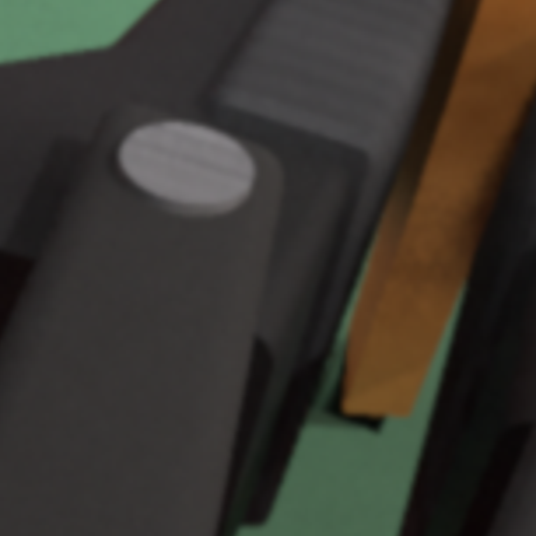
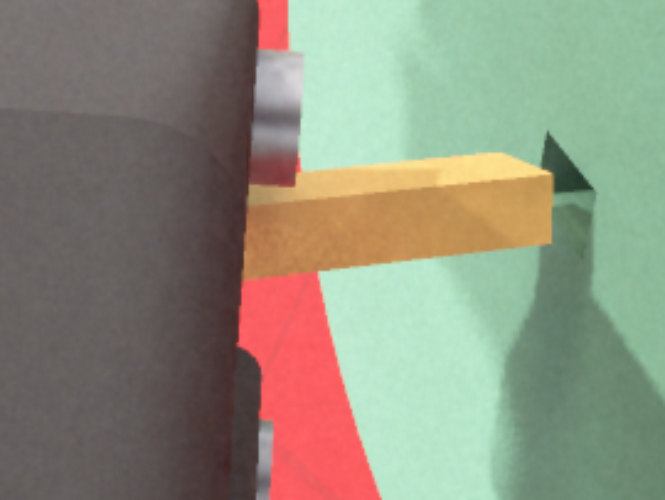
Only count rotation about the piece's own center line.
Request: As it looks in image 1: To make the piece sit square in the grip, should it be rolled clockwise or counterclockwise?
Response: clockwise

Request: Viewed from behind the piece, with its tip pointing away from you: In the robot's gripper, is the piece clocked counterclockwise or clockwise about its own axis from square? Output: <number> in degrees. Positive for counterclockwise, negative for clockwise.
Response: 14.0

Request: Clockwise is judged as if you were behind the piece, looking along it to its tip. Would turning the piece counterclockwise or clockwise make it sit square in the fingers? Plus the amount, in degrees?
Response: clockwise, 14.0°

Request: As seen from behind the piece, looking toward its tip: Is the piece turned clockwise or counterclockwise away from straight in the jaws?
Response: counterclockwise
